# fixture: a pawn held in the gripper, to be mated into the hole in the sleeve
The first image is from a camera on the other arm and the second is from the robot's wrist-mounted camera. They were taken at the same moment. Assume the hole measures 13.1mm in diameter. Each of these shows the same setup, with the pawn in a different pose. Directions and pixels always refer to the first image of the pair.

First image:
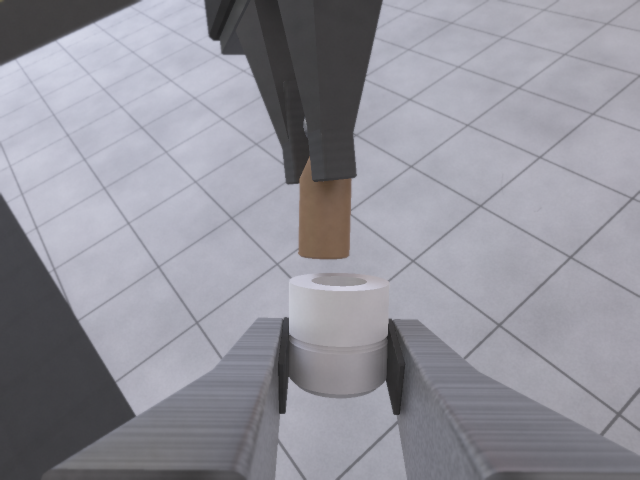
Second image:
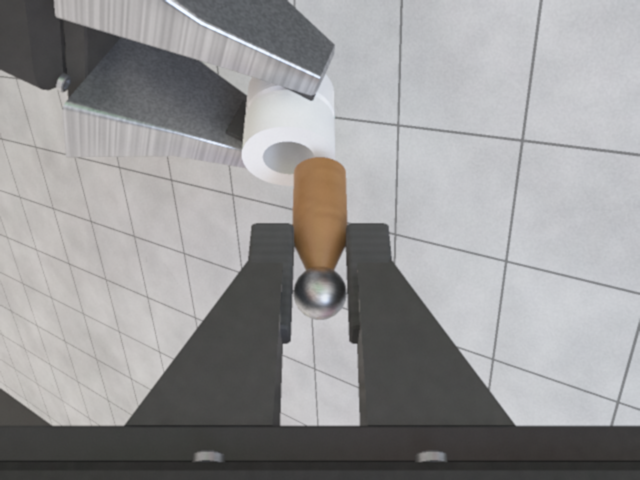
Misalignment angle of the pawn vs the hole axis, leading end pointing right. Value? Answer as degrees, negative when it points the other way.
0
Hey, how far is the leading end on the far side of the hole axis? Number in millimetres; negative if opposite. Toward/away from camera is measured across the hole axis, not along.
+6.9
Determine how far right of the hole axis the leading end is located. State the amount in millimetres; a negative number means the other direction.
-3.8
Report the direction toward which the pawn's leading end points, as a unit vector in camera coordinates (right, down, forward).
[-0.02, 1.00, 0.08]

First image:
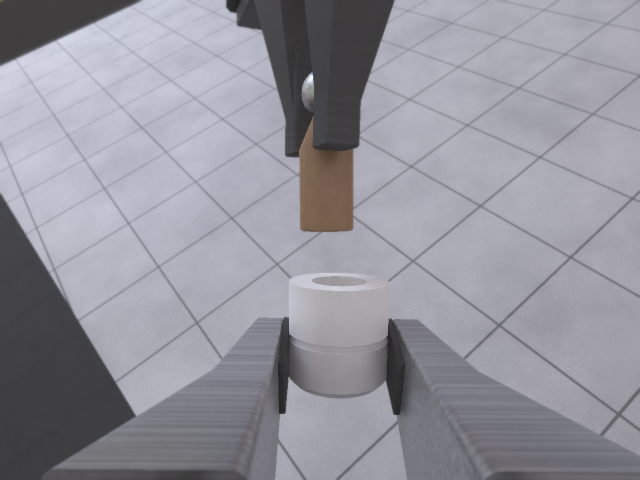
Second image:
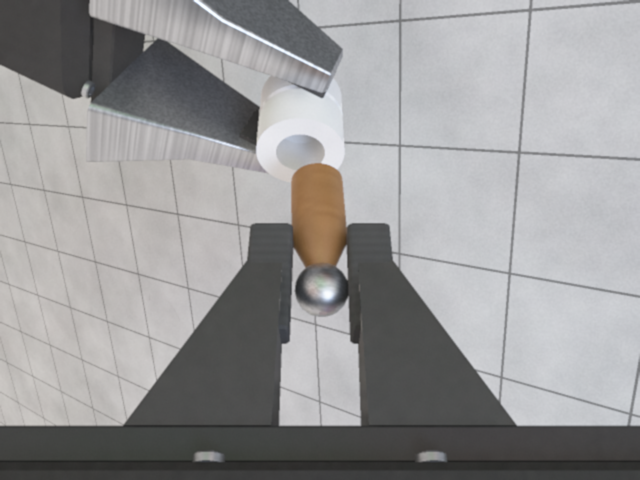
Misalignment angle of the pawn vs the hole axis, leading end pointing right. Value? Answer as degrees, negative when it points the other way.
+1
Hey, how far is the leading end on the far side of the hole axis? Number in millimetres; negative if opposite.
+3.3
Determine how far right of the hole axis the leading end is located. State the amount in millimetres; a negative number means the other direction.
-3.1
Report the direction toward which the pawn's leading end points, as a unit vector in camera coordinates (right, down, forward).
[0.01, 1.00, 0.07]

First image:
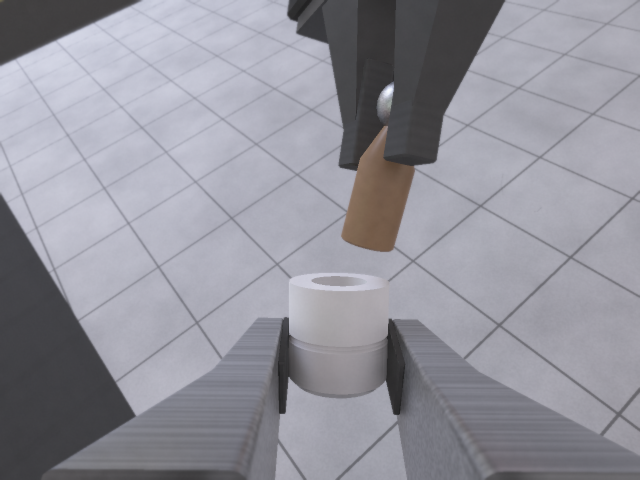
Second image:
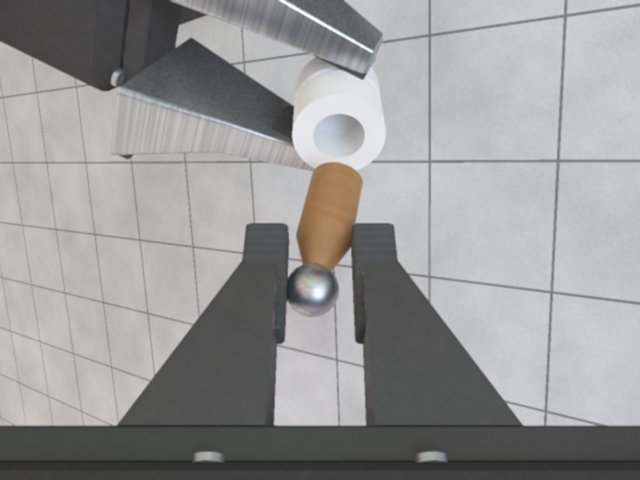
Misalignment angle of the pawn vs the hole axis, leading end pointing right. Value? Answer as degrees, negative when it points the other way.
-13
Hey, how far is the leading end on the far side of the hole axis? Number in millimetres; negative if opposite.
+2.5
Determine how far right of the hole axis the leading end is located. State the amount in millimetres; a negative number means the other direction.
+6.3
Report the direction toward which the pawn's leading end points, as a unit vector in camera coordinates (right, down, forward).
[-0.23, 0.95, 0.20]

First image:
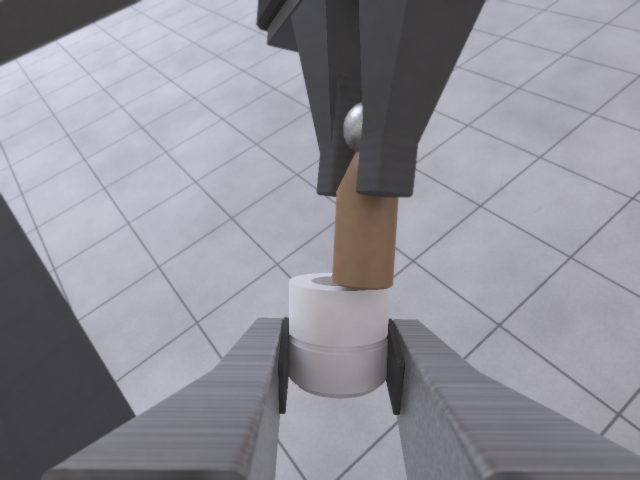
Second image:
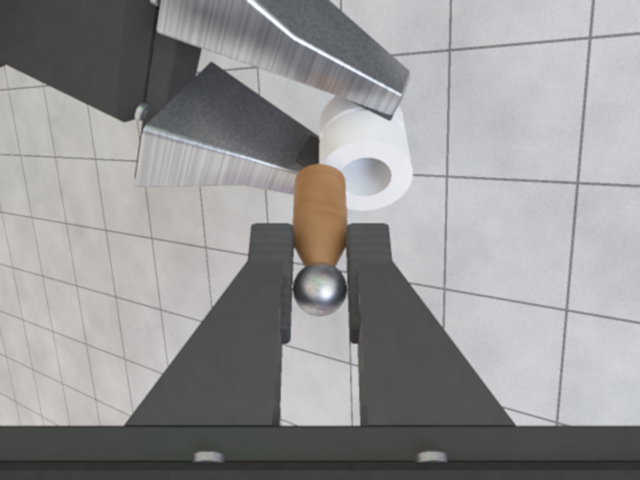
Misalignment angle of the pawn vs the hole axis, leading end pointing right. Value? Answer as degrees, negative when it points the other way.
-2
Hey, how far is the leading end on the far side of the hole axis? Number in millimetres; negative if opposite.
-10.3
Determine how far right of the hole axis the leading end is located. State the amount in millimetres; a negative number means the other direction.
+5.2
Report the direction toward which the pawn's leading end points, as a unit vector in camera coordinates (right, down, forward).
[-0.05, 1.00, 0.07]
